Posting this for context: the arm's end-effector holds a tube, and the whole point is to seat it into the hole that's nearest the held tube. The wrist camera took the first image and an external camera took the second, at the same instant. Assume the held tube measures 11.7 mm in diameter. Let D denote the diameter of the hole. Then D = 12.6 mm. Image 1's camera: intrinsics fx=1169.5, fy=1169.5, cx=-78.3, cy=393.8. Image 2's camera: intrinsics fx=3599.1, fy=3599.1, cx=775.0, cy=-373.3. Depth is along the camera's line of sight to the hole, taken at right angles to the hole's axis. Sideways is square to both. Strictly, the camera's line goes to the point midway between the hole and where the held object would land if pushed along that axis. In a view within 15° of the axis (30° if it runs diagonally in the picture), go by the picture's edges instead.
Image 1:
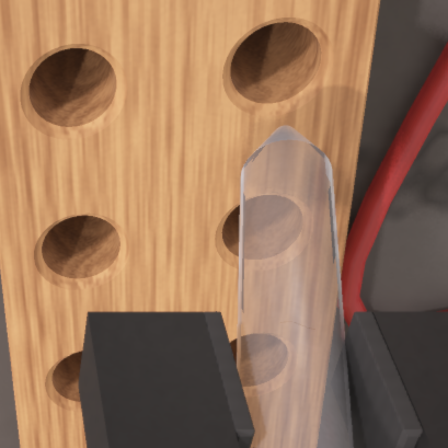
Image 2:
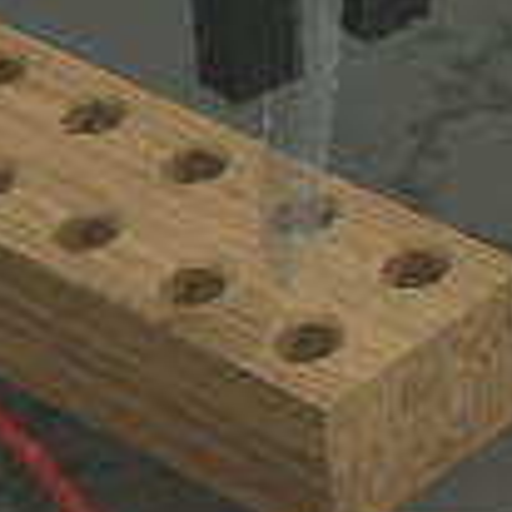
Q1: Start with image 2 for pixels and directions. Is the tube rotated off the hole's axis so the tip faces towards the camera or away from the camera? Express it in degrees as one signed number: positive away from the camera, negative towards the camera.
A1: -8
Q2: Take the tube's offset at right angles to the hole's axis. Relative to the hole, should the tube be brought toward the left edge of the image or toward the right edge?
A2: It should be brought toward the right edge.
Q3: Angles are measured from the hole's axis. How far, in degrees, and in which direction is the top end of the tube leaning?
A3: 8° to the right
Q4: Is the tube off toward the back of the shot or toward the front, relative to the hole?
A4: Toward the back
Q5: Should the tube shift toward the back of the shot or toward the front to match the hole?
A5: Toward the front
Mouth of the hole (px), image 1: (277, 68)
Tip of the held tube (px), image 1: (284, 134)
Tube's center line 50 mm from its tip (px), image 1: (291, 383)
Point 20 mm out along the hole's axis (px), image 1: (311, 145)
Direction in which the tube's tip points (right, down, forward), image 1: [0.20, -0.70, 0.69]
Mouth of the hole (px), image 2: (304, 337)
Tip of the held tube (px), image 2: (281, 285)
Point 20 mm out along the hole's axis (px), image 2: (298, 243)
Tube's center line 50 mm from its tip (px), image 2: (306, 27)
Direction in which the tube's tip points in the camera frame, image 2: [-0.12, 0.96, 0.26]
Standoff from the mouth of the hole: 8.5 mm
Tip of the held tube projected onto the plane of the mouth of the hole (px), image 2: (284, 325)
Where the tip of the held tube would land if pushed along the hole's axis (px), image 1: (271, 102)
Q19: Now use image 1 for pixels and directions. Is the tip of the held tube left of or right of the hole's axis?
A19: Left
